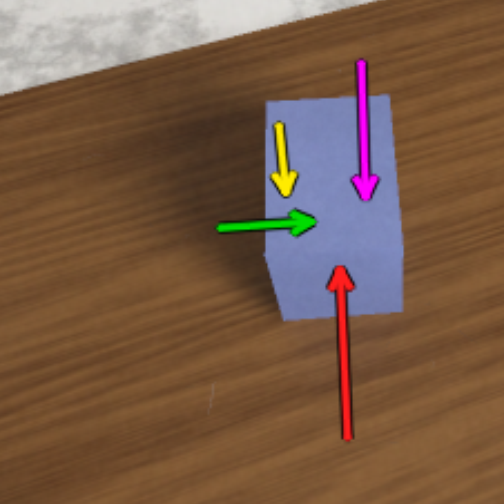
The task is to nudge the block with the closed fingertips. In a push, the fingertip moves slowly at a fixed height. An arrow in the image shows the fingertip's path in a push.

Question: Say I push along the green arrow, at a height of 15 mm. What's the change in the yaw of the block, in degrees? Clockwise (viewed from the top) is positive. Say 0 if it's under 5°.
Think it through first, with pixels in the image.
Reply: The push goes from (220, 227) to (311, 221).
In the image, it goes mostly right.
The center of mass is at (335, 209). Projected to the push's height, it's at (337, 220).
The push's line passes through the center of mass.
Pushing right, through the center of mass, slides it with almost no turn.
Answer: 0
